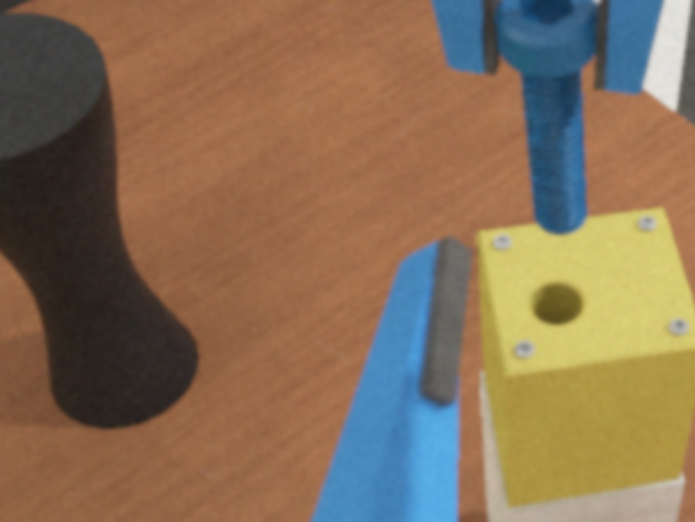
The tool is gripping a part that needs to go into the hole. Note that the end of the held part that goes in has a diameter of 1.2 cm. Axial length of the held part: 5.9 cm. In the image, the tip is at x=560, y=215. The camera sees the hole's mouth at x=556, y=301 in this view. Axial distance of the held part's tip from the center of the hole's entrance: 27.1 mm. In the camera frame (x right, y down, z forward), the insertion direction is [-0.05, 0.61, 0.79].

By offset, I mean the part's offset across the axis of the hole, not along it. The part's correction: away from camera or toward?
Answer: Toward the camera.
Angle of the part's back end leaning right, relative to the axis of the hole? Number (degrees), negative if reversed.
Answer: -4
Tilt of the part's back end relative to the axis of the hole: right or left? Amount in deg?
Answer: 4° left
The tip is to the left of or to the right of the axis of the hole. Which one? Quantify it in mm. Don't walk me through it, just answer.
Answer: 0.3 mm right
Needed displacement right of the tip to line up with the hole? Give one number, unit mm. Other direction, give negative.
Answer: -0.3
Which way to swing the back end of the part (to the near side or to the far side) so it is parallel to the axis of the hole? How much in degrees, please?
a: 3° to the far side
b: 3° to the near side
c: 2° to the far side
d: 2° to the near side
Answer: c
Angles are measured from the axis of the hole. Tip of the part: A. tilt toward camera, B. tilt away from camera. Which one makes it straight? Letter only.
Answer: A
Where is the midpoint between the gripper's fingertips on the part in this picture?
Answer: x=546, y=76
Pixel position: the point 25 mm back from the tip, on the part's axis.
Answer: x=555, y=136
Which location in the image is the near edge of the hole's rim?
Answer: x=555, y=323
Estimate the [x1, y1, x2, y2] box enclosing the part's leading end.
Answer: [534, 195, 587, 236]
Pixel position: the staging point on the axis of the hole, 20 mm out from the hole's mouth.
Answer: x=558, y=247
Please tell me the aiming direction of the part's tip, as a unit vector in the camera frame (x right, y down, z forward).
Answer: [0.02, 0.59, 0.81]
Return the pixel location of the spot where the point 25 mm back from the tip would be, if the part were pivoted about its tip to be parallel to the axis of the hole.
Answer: x=563, y=134
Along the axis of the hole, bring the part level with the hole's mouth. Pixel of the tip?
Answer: x=558, y=291
